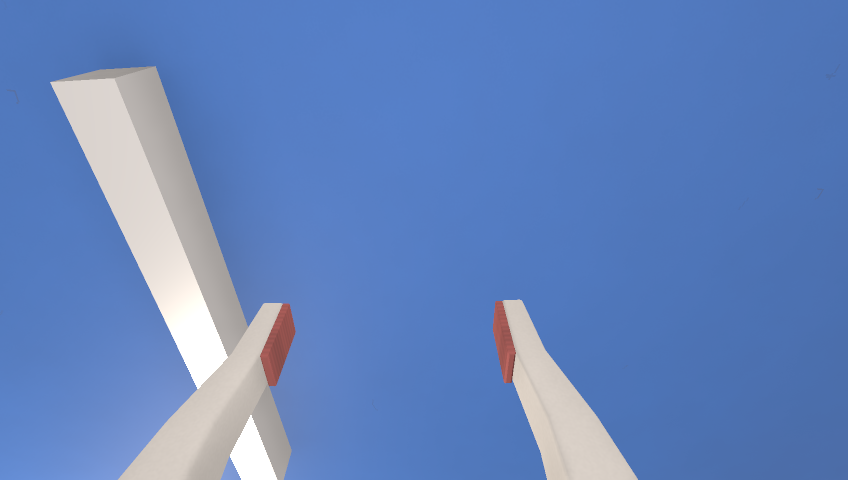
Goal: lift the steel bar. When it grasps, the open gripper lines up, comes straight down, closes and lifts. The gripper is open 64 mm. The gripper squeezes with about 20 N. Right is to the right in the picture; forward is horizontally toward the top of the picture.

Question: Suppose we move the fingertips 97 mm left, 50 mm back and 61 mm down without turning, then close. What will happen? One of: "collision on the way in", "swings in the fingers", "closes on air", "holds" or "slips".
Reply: holds

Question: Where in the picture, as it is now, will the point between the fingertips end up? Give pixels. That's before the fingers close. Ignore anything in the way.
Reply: (210, 313)

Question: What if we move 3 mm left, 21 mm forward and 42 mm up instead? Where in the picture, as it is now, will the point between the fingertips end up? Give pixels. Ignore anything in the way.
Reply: (363, 370)

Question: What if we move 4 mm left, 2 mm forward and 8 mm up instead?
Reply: (376, 327)
